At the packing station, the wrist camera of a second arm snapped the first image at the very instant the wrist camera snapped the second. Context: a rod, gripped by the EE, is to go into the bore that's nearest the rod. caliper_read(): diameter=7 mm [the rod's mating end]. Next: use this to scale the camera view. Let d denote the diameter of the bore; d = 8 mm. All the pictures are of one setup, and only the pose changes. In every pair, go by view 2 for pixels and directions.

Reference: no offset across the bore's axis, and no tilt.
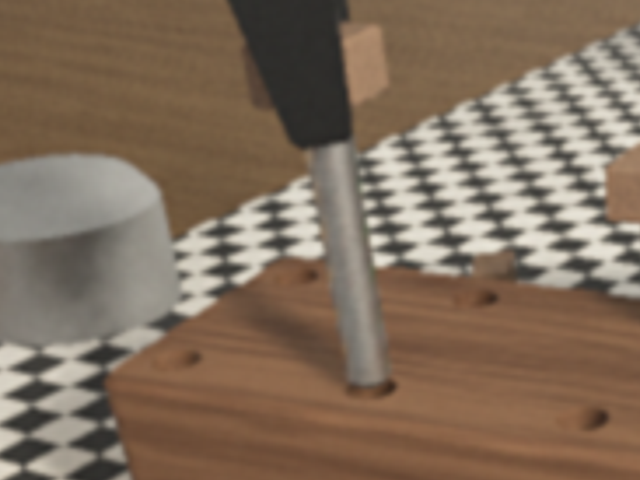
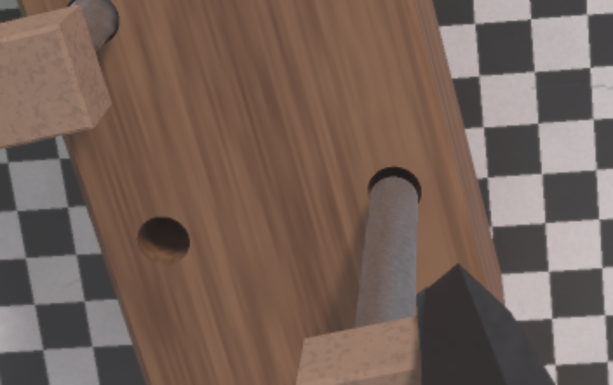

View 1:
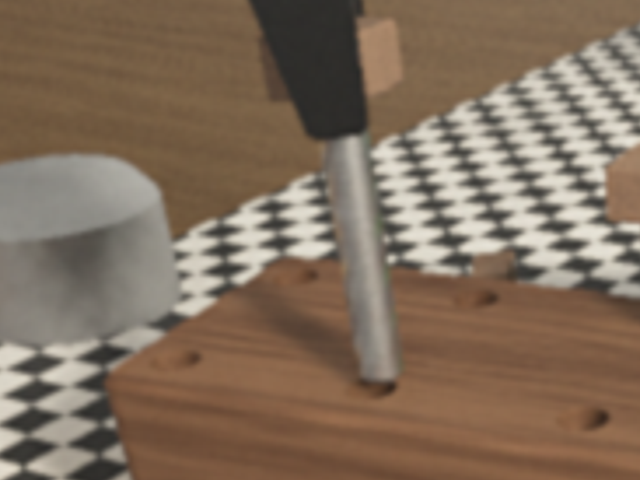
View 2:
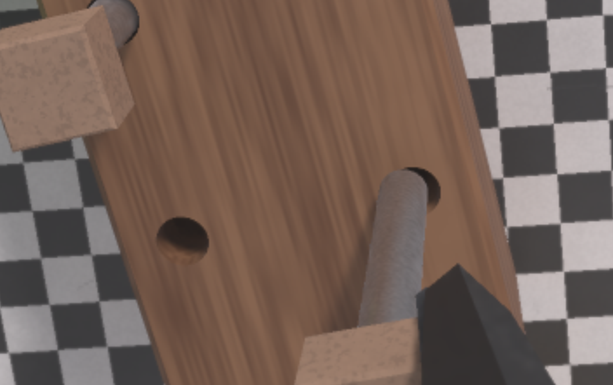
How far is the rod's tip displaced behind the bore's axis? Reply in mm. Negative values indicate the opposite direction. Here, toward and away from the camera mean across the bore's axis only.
-1.4
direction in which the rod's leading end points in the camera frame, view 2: [0.08, -0.26, 0.96]

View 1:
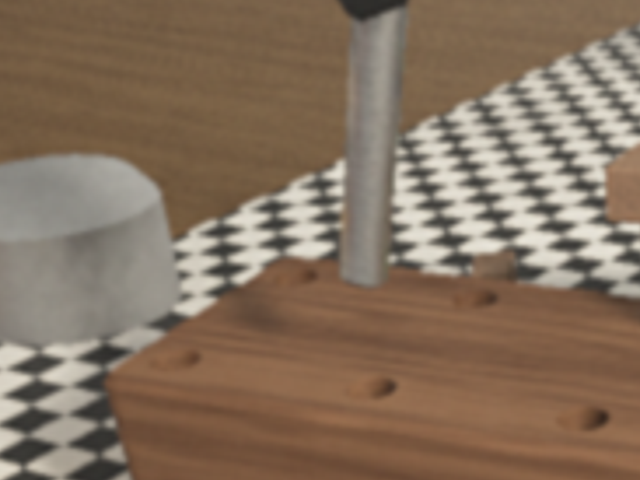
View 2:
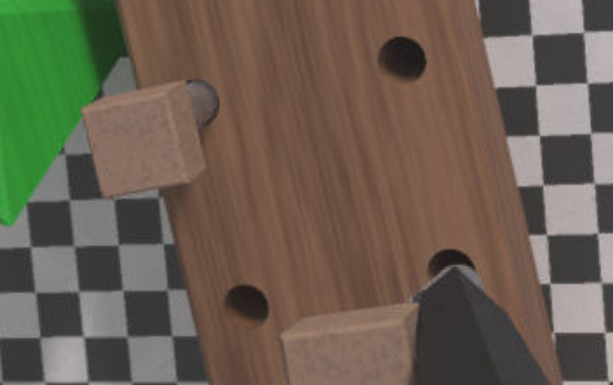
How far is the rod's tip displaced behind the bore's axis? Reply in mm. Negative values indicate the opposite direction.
-6.2
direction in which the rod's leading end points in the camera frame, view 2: [0.29, 0.09, 0.95]

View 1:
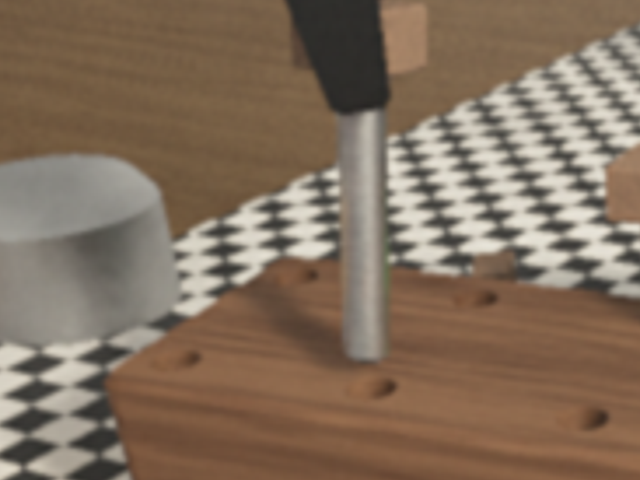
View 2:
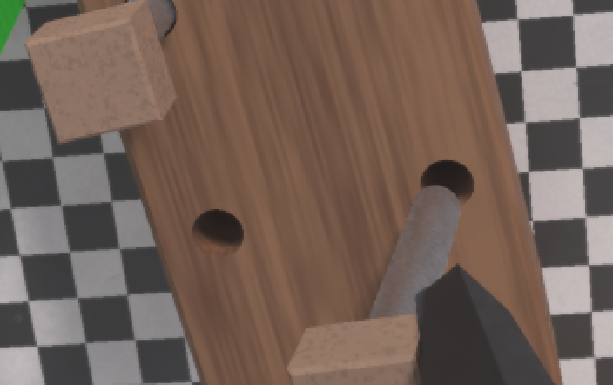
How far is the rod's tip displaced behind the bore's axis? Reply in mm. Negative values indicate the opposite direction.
+1.2
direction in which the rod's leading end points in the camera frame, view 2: [0.19, -0.19, 0.96]

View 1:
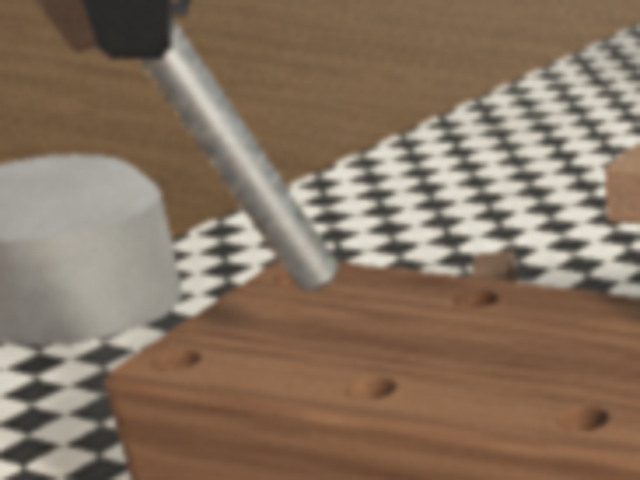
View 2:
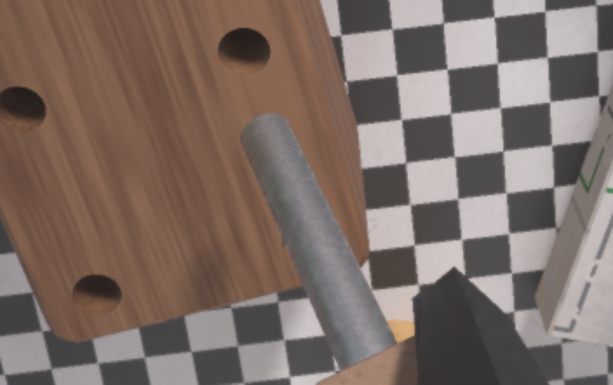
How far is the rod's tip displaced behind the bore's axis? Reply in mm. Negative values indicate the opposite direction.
+2.6
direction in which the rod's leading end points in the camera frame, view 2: [-0.38, -0.52, 0.76]
